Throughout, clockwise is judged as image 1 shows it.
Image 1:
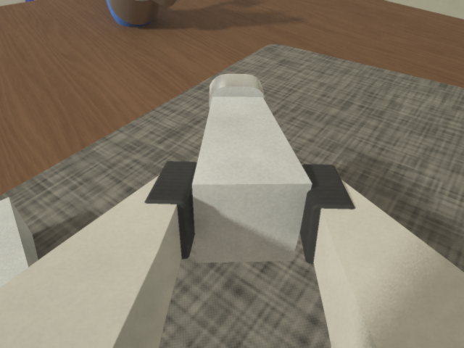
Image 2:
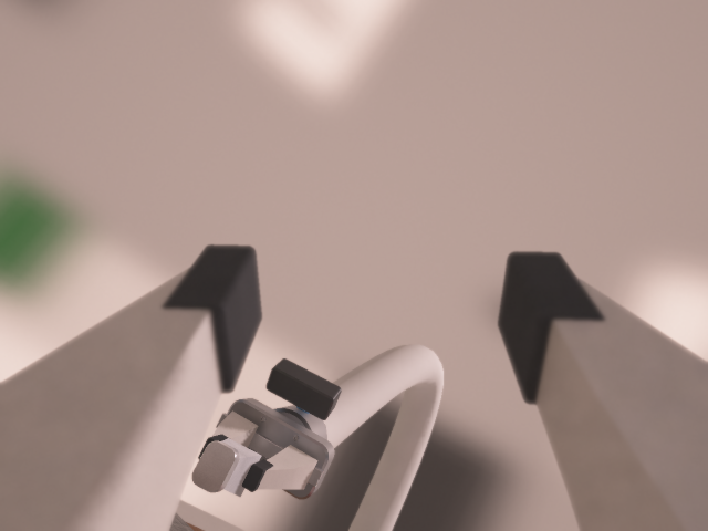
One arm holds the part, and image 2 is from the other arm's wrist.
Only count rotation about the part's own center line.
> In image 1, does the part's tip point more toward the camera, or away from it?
away

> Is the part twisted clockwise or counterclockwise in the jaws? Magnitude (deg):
clockwise, 2.9°

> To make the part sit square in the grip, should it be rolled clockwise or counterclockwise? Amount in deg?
counterclockwise, 2.9°
